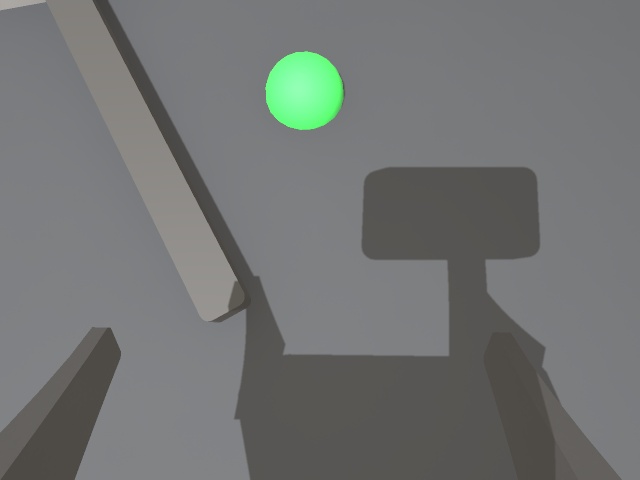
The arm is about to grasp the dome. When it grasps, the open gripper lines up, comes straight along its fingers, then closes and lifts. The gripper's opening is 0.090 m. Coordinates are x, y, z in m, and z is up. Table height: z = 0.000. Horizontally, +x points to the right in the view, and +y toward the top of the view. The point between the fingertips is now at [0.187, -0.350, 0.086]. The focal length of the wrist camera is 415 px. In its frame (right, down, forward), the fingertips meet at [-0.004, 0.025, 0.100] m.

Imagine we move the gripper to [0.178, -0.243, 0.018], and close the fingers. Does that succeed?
No.

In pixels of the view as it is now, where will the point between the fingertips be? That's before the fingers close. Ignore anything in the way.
[290, 100]

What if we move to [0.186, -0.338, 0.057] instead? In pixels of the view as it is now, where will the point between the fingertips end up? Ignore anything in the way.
[301, 302]

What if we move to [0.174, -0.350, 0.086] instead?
[246, 342]
